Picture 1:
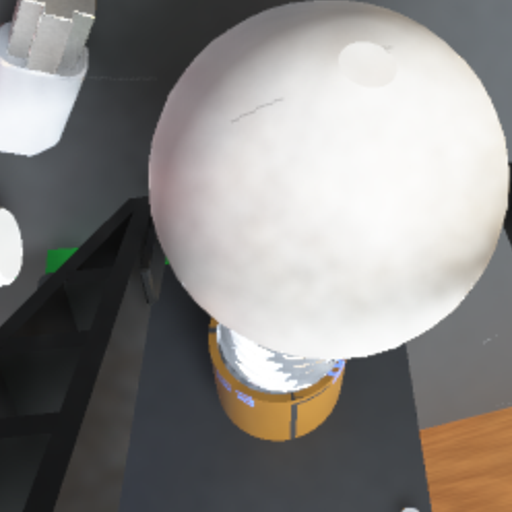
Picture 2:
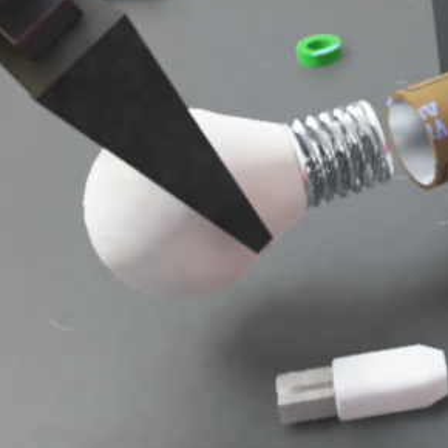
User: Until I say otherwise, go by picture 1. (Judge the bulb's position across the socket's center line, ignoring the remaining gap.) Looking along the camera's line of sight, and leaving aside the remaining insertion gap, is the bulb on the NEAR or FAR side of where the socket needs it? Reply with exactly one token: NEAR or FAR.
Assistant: NEAR
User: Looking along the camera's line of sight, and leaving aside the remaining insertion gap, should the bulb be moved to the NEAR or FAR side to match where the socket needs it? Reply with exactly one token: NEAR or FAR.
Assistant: FAR
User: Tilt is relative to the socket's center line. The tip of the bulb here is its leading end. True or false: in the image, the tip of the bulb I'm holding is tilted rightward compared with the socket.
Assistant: False
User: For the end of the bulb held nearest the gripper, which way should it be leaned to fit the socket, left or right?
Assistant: left
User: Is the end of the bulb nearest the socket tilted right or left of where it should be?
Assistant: left
